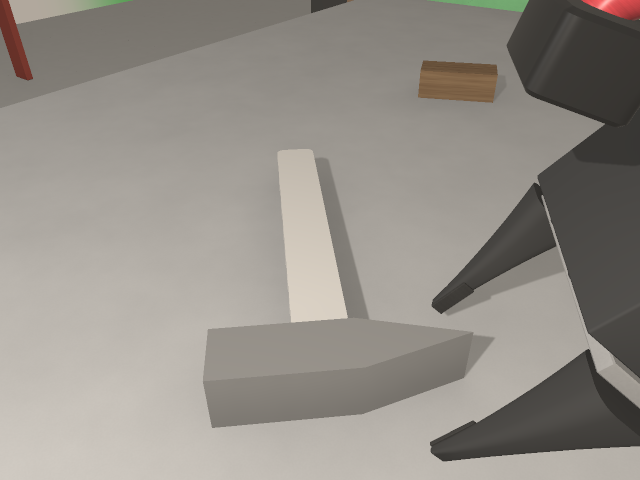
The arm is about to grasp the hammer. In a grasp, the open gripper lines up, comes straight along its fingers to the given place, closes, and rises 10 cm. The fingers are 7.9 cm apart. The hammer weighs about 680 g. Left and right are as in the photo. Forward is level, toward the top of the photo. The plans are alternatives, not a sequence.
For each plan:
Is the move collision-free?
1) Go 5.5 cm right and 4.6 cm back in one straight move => Yes.
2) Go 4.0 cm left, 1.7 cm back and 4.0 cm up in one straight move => Yes.
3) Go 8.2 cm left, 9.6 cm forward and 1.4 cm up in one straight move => No.
